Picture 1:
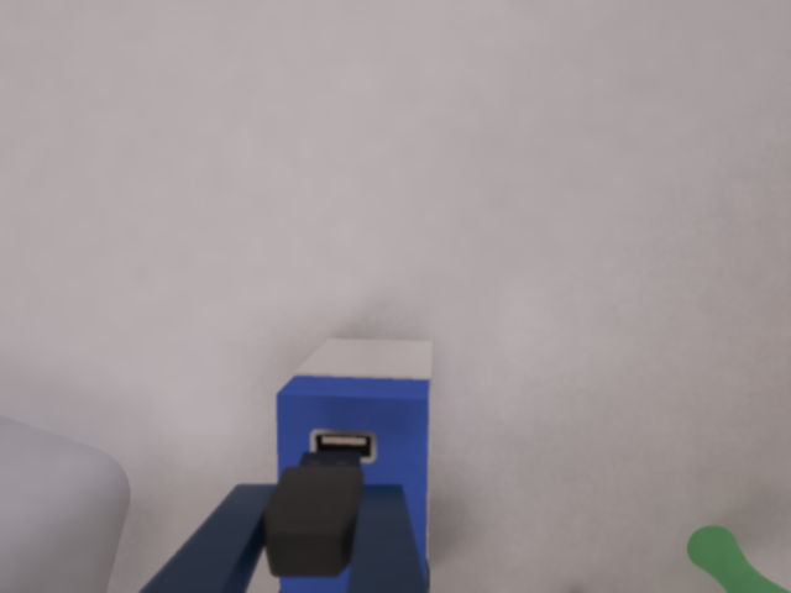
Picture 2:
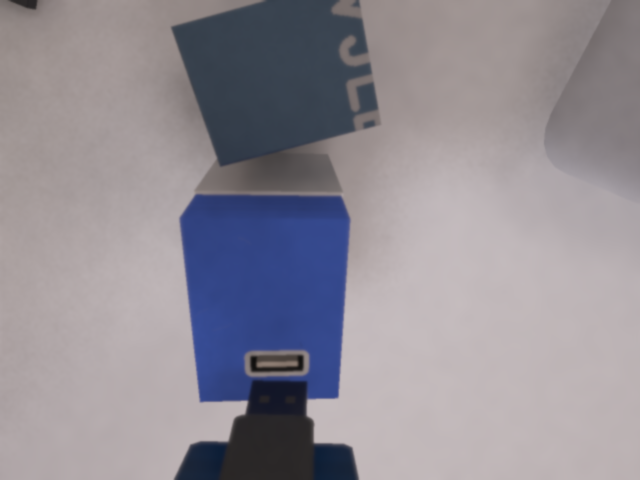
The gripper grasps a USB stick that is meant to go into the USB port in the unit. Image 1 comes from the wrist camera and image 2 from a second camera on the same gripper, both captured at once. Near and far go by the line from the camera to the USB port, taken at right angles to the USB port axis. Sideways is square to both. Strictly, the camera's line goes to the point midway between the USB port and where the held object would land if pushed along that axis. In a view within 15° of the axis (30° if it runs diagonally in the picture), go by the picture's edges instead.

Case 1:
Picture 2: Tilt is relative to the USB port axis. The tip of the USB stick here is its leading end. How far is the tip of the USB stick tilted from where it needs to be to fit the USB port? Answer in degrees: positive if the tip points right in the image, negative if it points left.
+4°
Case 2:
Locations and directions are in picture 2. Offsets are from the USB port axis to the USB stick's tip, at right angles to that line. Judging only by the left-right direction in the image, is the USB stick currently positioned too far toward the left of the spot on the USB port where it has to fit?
No
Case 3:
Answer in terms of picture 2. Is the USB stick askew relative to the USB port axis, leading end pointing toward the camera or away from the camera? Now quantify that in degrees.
0°
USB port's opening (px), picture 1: (343, 445)
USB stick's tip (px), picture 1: (332, 461)
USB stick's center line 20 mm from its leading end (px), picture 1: (317, 514)
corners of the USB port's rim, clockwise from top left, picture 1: (315, 433), (371, 436), (371, 458), (315, 455)
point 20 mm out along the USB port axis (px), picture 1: (323, 490)
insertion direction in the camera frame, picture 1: [0.08, -0.12, 0.99]
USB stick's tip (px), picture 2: (280, 387)
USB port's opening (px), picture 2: (277, 363)
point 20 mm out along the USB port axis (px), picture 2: (274, 434)
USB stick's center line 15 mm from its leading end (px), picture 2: (272, 446)
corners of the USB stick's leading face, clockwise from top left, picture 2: (252, 379), (307, 380), (307, 396), (253, 395)
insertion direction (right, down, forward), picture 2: [-0.07, -0.40, 0.91]
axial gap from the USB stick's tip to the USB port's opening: 0.0079 m
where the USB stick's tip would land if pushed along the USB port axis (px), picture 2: (280, 363)
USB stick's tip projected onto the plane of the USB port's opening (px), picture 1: (339, 445)
